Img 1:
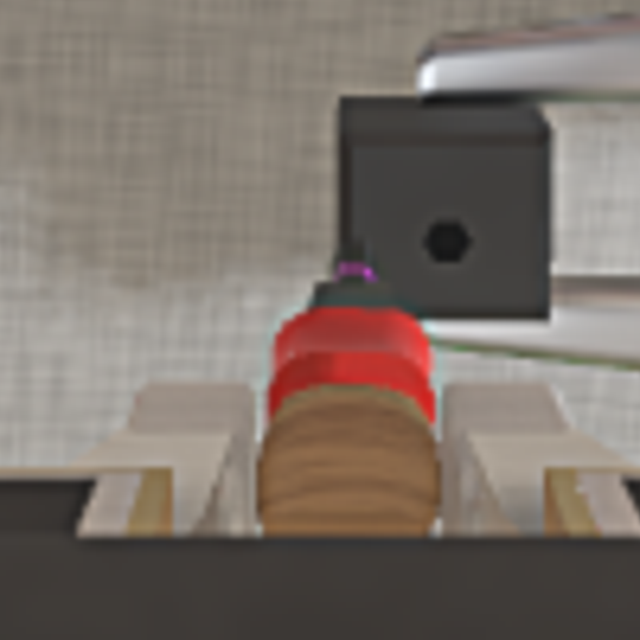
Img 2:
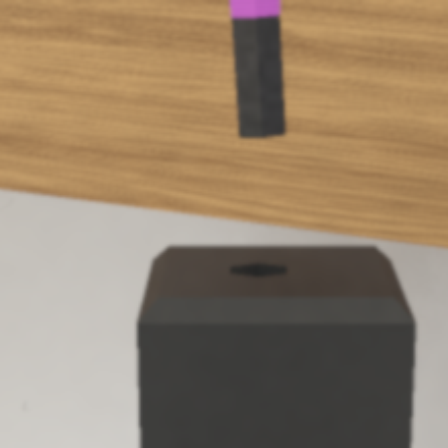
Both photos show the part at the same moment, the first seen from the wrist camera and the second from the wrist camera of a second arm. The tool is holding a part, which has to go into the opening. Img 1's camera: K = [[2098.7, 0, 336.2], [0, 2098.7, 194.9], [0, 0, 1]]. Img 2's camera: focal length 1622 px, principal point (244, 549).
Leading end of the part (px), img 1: (353, 257)
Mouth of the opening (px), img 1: (447, 242)
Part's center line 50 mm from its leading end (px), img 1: (348, 456)
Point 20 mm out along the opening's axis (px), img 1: (457, 290)
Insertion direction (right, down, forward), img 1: [0.01, -0.19, 0.98]
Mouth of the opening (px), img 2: (258, 270)
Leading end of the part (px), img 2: (262, 135)
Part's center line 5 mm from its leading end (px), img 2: (258, 67)
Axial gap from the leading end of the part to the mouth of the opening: 8.5 mm
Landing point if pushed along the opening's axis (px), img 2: (262, 245)
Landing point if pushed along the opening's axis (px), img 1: (353, 238)
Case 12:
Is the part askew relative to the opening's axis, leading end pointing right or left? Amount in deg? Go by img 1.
0 degrees
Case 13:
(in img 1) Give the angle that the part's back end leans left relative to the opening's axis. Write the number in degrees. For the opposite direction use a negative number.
0
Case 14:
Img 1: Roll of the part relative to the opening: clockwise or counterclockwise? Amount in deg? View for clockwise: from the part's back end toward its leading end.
Hard to tell from this view: probably between 12 degrees clockwise and 23 degrees counterclockwise. I'd look again from closer, or from another side.
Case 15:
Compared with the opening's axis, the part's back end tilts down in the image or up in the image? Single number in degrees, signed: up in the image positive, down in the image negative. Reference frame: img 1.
-4
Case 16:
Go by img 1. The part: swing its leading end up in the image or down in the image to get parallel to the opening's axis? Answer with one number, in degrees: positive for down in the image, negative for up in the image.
4
